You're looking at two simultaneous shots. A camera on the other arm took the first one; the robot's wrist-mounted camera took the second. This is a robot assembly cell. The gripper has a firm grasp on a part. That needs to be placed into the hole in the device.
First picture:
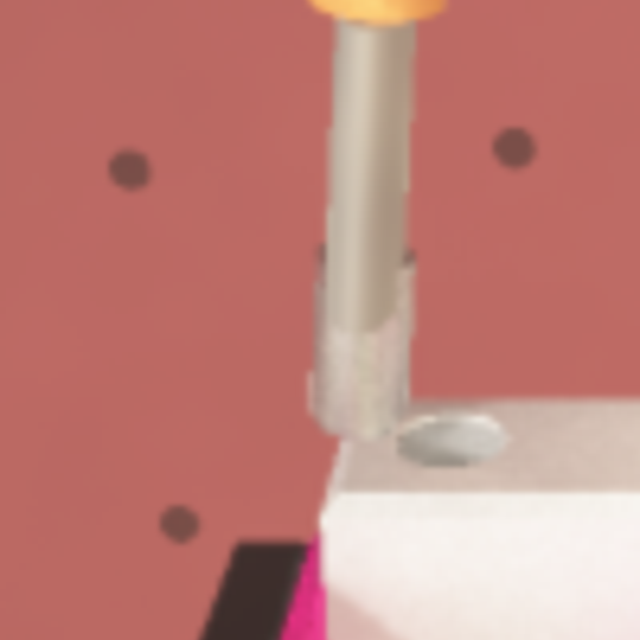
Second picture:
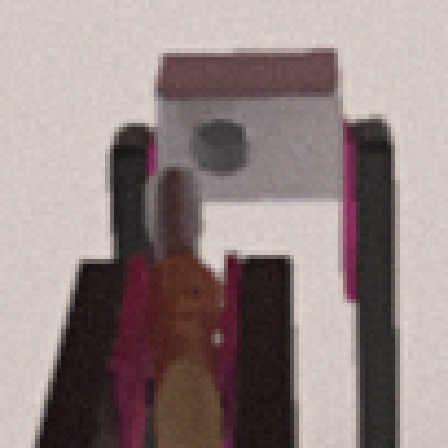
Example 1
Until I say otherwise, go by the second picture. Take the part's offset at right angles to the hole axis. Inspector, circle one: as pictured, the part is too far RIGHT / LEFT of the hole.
Left

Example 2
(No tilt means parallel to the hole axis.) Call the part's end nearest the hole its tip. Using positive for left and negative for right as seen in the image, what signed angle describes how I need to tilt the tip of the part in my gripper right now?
-5°

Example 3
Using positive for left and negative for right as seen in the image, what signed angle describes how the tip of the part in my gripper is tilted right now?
5°

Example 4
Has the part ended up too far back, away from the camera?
Yes
